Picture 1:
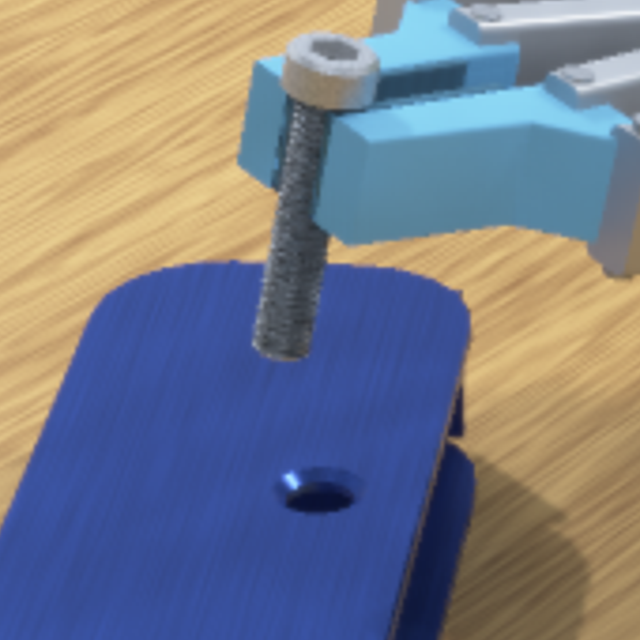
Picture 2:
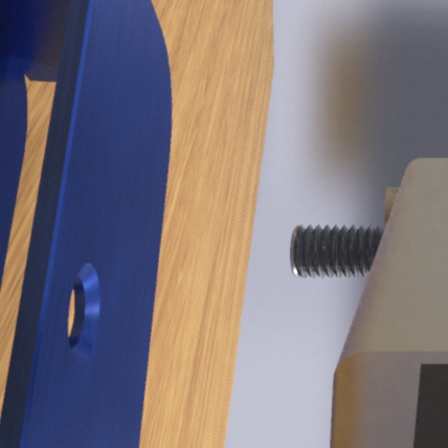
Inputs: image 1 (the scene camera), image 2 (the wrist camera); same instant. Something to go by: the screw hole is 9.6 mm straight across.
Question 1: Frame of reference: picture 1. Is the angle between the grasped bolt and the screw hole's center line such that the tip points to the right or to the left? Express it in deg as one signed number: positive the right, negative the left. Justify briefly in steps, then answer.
Tip at [280, 348]
30 mm back along its center line: [317, 146]
If it were straight, that would be at [270, 143]
The difference has a component of 46.5 px to the right
At about 7.7 px/mm, that's 46.5 / 7.7 = 6.0 mm
Its tail end leans asin(6.0 / 30) = 12° that way, so its tip points to the left
Final answer: -12
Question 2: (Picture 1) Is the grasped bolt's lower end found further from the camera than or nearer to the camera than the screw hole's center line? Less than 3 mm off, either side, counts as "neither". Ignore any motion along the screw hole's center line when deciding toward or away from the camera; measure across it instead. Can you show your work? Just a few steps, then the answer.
Picture 1: tip at [280, 348], screw hole at [319, 490]
Picture 2: tip at [296, 251], screw hole at [85, 312]
Let g be the gap along the axis, d the offset away from picture 1's camera, and s the offset to the right in picture 1
s ≈ -4.3 mm
In picture 1 it looks 19.0 mm out along the axis: 0.87 g + 0.49 d = 19.0
In picture 2 it looks -8.9 mm across the axis (down is positive): 1.0 d + 0.01 s = -8.9
Solving: g = 26.8 mm, d = -8.9 mm
Final answer: Nearer
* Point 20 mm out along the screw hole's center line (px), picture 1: [313, 361]
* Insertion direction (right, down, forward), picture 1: [0.02, 0.87, 0.50]
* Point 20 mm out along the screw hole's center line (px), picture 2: [242, 312]
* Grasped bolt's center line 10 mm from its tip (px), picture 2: [364, 251]
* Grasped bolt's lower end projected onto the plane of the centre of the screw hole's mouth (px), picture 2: [99, 248]
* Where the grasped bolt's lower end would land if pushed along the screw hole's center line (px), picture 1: [289, 523]
